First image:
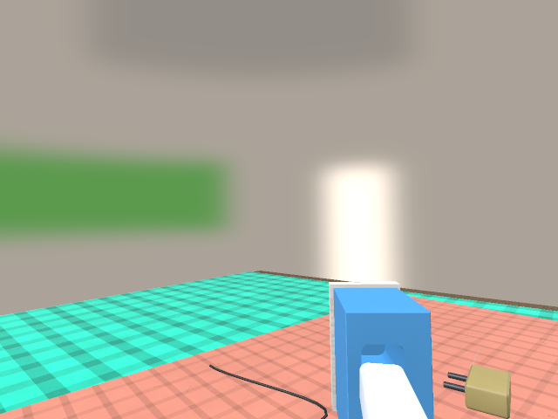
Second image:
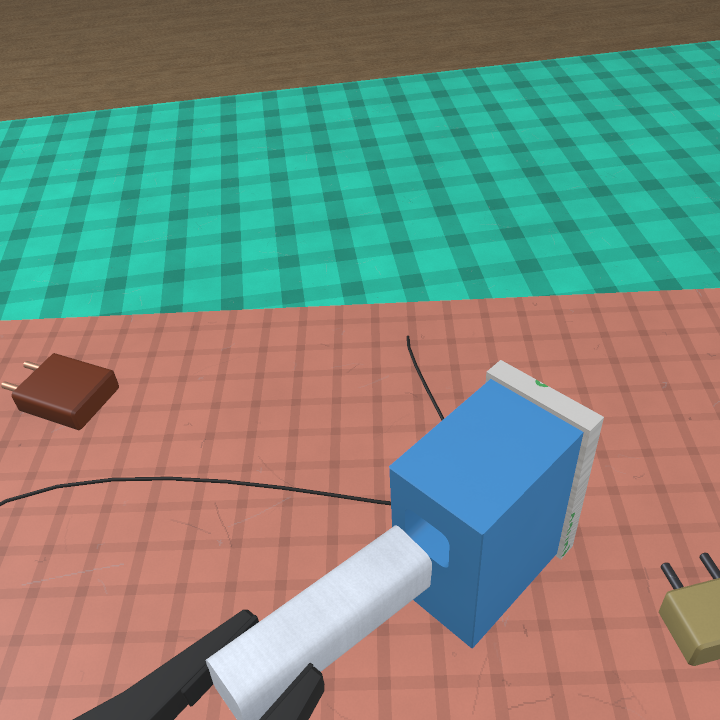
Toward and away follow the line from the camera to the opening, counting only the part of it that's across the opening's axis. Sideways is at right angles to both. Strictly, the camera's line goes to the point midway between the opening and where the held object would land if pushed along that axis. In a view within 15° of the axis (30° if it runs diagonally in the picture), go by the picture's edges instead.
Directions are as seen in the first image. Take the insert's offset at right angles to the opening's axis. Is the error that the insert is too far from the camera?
Yes
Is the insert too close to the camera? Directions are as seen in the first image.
No.
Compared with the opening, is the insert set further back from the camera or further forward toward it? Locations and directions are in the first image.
Further back
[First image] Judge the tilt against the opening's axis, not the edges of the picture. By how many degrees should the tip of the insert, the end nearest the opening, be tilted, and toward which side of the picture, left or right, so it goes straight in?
4° to the left
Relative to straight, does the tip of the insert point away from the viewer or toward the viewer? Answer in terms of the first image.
away
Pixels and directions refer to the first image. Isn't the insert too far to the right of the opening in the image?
No
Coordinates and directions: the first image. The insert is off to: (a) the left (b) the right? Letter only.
a
